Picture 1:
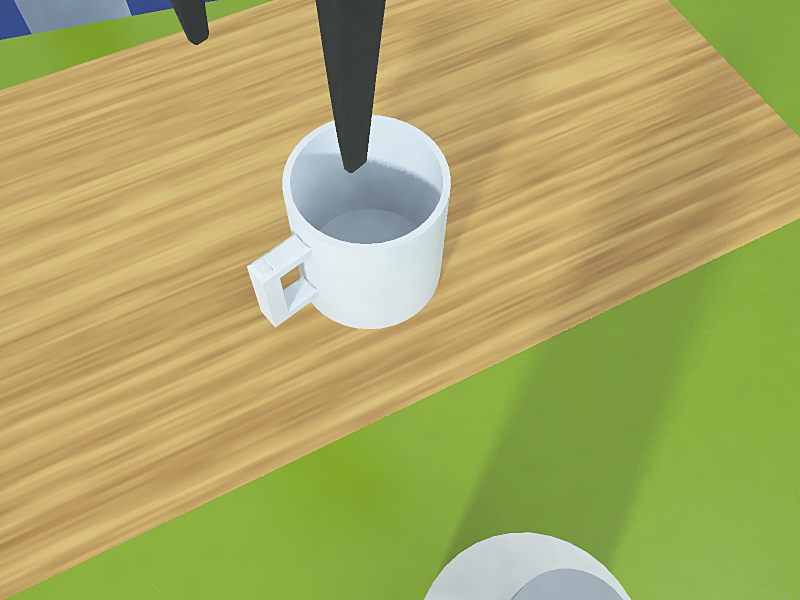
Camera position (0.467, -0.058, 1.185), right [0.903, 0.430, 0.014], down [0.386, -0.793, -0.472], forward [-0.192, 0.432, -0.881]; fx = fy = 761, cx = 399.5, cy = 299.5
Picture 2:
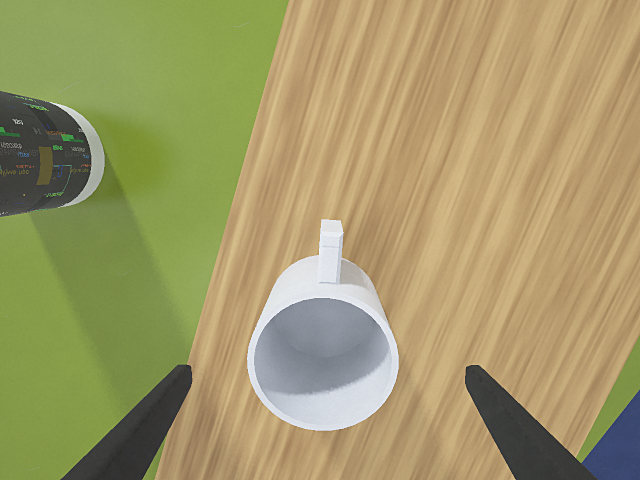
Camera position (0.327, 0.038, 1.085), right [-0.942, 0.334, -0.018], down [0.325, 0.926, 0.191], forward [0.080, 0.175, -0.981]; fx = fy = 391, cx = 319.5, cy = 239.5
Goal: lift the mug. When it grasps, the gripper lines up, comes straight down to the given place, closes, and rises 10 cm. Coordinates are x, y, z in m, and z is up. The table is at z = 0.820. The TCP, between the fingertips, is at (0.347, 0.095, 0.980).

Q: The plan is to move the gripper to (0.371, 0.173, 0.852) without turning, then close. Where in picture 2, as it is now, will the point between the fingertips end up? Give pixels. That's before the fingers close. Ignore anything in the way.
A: (332, 384)

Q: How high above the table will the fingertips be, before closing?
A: 0.032 m

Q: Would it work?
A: No
